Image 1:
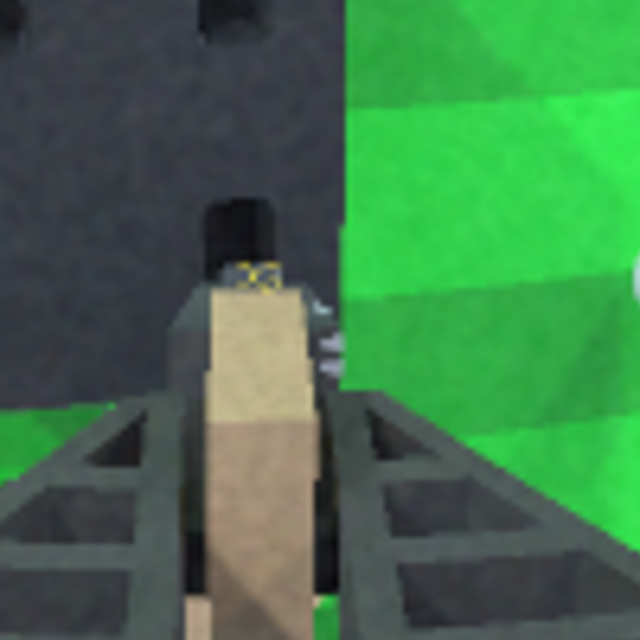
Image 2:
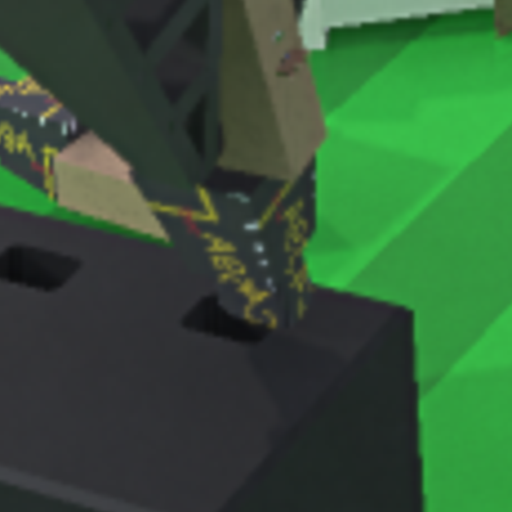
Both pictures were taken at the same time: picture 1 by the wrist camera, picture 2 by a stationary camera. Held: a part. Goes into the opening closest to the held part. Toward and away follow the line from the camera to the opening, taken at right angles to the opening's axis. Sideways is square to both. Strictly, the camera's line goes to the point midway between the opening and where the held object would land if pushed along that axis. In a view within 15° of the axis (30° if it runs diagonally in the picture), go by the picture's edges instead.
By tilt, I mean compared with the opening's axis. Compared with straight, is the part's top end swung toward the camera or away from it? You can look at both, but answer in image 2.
The top end is swung toward the camera.
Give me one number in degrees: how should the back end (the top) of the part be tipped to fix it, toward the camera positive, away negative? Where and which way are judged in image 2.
-8°
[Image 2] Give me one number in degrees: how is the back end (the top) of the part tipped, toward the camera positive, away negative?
+8°
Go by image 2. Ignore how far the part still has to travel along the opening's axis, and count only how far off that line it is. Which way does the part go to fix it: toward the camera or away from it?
Away from the camera, 2 mm.
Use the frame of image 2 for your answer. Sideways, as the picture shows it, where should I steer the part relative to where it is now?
Further left
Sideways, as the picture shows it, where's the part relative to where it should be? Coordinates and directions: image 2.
Too far right
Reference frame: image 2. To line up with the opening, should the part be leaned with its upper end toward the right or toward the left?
Its upper end should be leaned toward the right.
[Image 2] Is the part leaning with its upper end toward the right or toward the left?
Its upper end is leaning toward the left.
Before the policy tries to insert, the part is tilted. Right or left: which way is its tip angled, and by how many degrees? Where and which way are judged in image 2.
Right, 9 degrees
